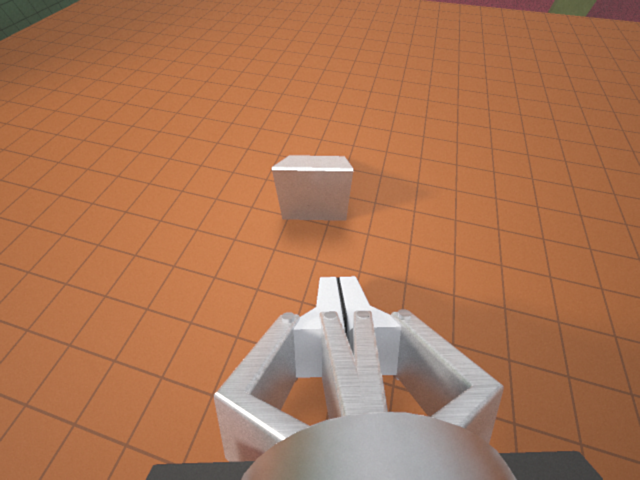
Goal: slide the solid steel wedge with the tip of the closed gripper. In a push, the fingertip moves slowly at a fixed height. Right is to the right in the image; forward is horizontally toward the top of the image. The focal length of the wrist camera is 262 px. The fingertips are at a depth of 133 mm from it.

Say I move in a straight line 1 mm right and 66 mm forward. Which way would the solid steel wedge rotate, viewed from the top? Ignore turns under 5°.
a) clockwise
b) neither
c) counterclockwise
c
